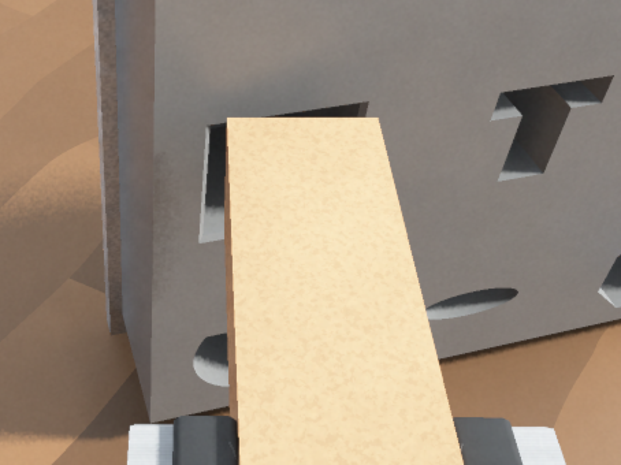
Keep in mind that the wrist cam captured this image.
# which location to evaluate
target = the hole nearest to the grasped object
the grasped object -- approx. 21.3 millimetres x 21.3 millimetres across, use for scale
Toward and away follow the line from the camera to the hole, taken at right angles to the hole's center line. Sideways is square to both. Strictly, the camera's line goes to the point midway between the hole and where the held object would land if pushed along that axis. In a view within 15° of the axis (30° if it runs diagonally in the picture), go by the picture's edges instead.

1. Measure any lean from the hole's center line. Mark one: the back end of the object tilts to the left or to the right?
left
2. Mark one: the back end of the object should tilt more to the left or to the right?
right
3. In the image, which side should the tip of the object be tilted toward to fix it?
Left
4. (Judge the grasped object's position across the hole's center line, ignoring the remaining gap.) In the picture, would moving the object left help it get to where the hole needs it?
Yes
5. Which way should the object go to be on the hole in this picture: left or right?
left
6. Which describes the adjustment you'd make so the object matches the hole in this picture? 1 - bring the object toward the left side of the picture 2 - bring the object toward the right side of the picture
1
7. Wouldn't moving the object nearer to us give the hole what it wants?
No
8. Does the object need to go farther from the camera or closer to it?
Farther from the camera, by 7 mm.
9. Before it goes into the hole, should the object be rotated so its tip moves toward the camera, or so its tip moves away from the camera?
It should be rotated so its tip moves toward the camera.
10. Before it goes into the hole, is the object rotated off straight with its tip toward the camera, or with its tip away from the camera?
It's rotated with its tip away from the camera.
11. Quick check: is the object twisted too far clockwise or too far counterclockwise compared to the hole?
counterclockwise
